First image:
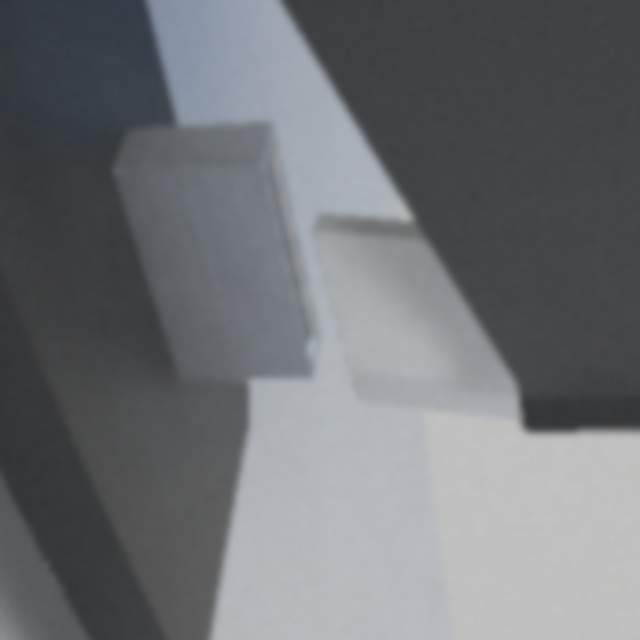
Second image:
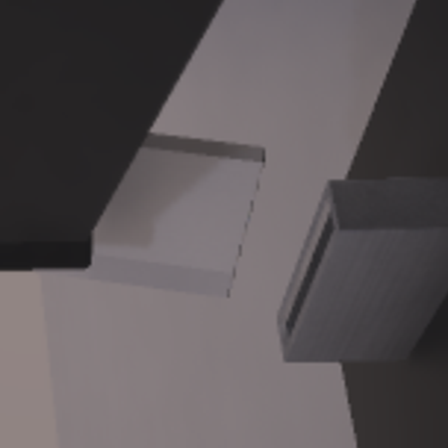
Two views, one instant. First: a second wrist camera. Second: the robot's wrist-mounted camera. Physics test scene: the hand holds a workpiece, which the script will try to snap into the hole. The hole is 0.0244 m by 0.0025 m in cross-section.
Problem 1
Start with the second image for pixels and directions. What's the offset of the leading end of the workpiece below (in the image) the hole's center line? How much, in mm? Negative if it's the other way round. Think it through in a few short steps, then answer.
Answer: Leading end at (245, 228), hole at (304, 279)
Gap along the axis ≈ 5.1 mm
Pushed straight in, it lands at (292, 227)
Its miss has a component of 52.5 px toward the top of the picture
Scale that way ≈ 9.4 px/mm
Offset = 52.5 / 9.4 = 5.6 mm
So: -5.6
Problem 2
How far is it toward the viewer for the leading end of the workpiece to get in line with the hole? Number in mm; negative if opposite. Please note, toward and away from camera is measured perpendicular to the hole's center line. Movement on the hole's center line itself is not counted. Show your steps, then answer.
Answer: The second image: leading end at (245, 228), hole at (304, 279)
The first image: leading end at (338, 313), hole at (293, 256)
Let g be the gap along the axis, d the offset away from the second image's camera, and s the offset downward in the second image
s ≈ -5.6 mm
In the second image it looks 6.0 mm out along the axis: 0.97 g + 0.24 d + 0.01 s = 6.0
In the first image it looks 5.3 mm across the axis (down is positive): 0.98 d - 0.19 s = 5.3
Solving: g = 5.2 mm, d = 4.3 mm
So: 4.3
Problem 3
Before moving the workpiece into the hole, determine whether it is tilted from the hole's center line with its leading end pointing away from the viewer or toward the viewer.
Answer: Toward
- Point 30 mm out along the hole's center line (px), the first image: (610, 247)
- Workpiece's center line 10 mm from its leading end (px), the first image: (444, 324)
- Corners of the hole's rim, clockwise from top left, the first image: (273, 146), (315, 337), (312, 355), (268, 163)
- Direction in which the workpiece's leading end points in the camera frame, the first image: [-0.99, -0.11, 0.11]
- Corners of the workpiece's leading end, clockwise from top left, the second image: (265, 147), (264, 162), (228, 298), (229, 283)
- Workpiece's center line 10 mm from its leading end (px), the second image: (153, 216)
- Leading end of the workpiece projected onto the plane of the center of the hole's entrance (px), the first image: (284, 314)
